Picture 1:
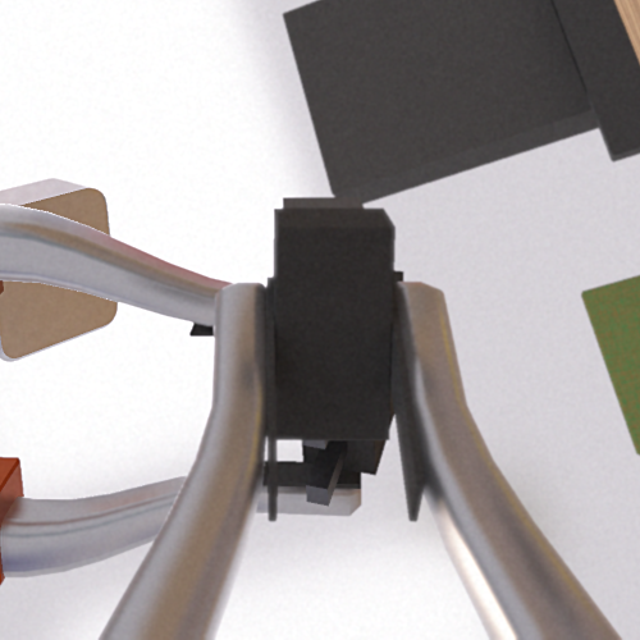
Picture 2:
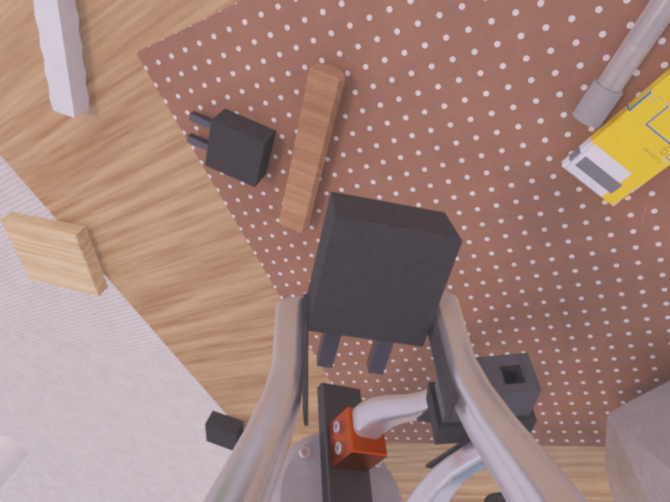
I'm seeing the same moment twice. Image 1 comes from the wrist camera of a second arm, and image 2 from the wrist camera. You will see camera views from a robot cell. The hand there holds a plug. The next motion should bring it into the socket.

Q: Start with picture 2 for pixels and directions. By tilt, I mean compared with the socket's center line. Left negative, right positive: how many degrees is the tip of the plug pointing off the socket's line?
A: -11°

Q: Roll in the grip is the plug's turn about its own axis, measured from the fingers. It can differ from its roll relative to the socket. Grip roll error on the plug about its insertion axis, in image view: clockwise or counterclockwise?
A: counterclockwise

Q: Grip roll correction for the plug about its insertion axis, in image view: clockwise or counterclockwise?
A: clockwise

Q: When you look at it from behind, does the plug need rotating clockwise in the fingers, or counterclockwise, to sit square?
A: clockwise

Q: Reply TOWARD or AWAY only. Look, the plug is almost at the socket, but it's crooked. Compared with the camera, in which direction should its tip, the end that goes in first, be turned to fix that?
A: AWAY

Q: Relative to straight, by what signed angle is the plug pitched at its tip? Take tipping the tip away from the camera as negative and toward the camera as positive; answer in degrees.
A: +24°

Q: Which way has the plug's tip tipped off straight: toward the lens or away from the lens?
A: Toward the lens, by 24°.

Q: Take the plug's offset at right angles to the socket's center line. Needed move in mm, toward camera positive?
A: -8.9 mm

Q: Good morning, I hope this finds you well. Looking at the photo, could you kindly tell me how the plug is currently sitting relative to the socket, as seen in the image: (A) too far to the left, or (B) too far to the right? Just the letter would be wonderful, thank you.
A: A

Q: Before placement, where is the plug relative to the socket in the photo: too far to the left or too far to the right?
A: It's too far to the left.

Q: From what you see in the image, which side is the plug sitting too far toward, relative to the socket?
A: The left

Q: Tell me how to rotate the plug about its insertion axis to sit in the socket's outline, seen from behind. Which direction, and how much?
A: Counterclockwise, 2 degrees
